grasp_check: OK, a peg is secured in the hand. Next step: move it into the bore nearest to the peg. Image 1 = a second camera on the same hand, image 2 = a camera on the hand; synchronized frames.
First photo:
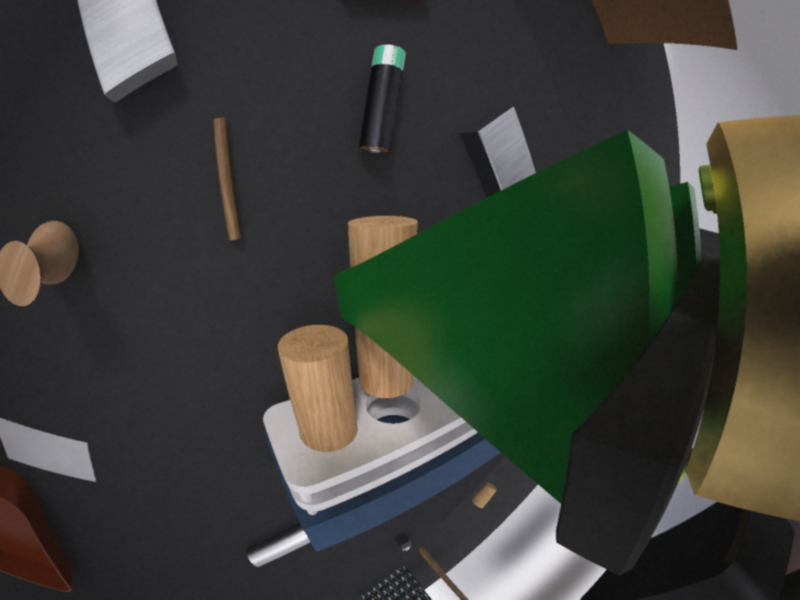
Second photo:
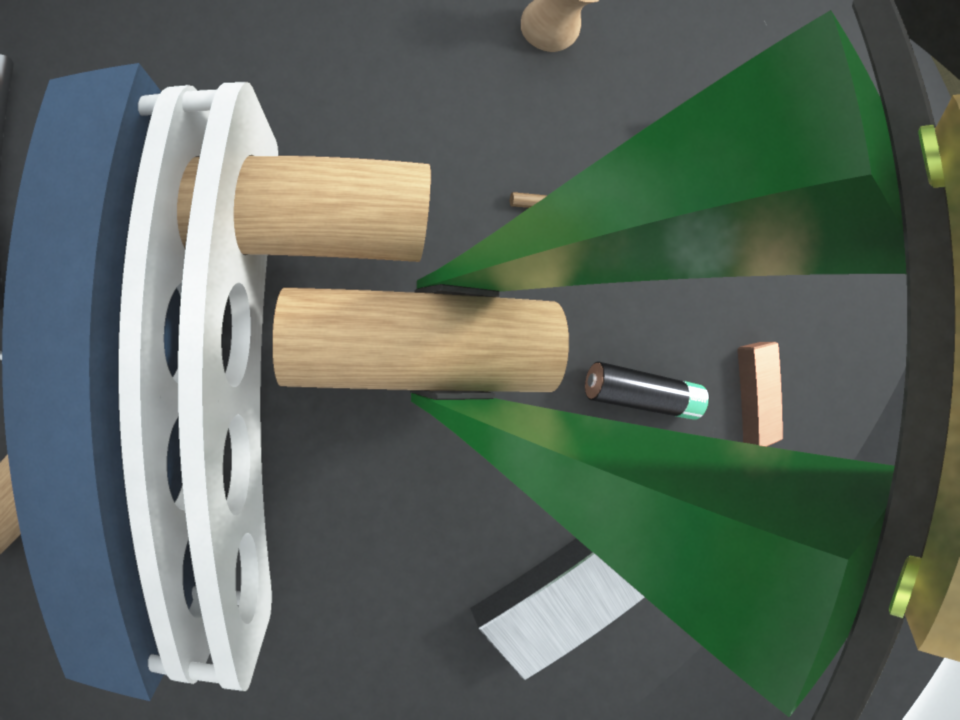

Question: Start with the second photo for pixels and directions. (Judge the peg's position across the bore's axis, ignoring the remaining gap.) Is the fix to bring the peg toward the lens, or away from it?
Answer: Toward the lens, 5.7 mm.
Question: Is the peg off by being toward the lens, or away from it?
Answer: Away from the lens, 5.7 mm.
